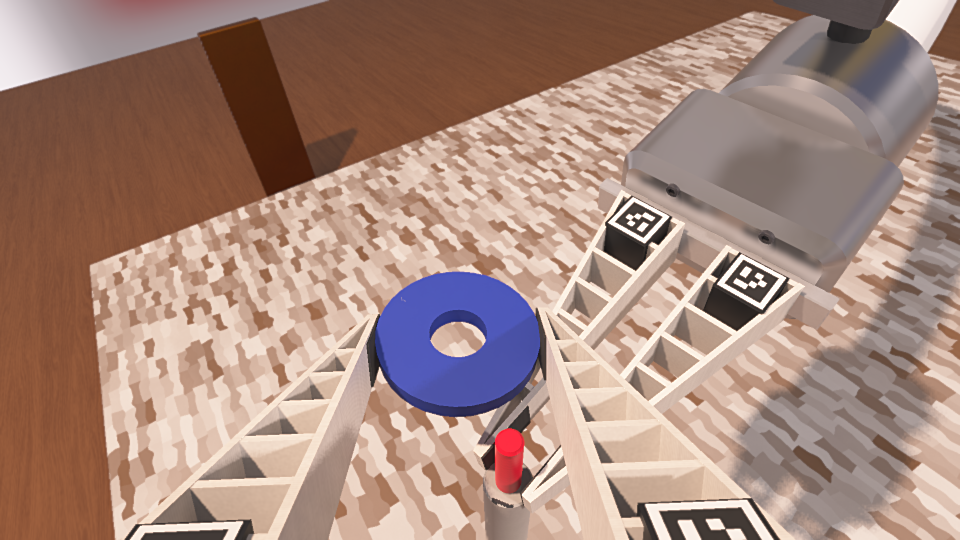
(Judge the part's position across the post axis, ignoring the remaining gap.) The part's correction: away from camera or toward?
Toward the camera.
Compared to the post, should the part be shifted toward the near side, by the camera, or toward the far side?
Toward the near side, 28.8 mm.
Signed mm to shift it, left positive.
-13.2 mm
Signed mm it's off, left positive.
13.2 mm
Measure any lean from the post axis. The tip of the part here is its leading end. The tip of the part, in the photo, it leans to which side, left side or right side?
left
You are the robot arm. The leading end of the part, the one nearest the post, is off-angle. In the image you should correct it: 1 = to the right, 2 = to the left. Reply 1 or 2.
1
